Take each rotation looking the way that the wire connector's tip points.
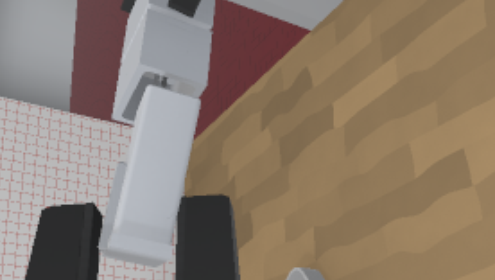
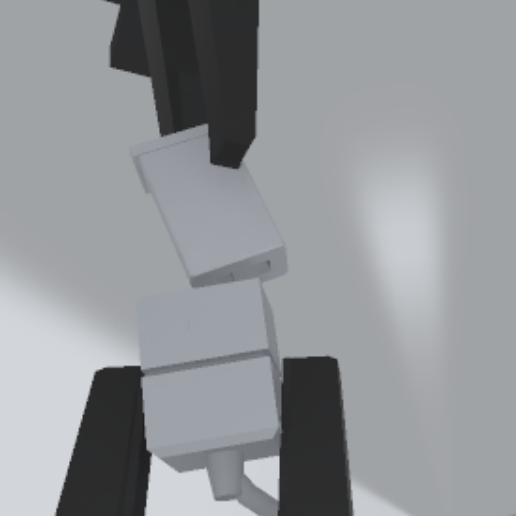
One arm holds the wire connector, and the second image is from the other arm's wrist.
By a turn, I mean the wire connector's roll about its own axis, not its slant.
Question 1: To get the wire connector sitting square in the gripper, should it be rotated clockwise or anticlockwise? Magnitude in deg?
Anticlockwise, 22°
